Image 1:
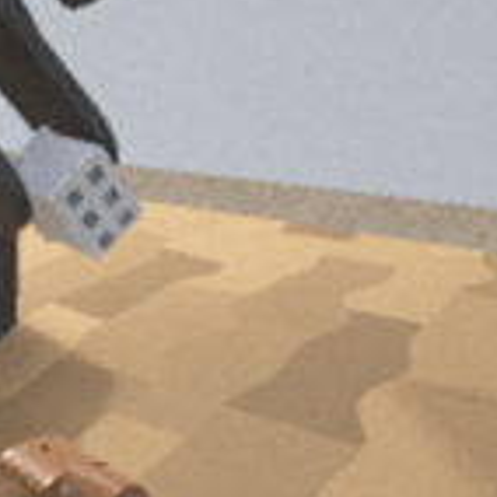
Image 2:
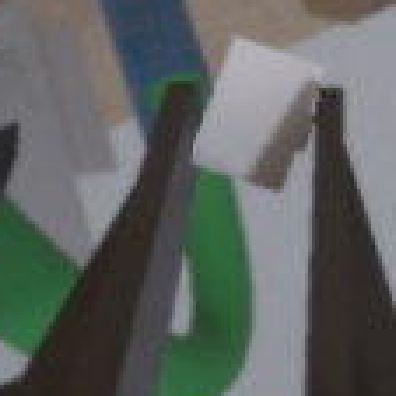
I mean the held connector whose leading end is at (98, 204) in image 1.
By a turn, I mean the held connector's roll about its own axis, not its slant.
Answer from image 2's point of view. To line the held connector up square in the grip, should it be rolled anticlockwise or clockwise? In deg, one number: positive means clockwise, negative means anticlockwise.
-16
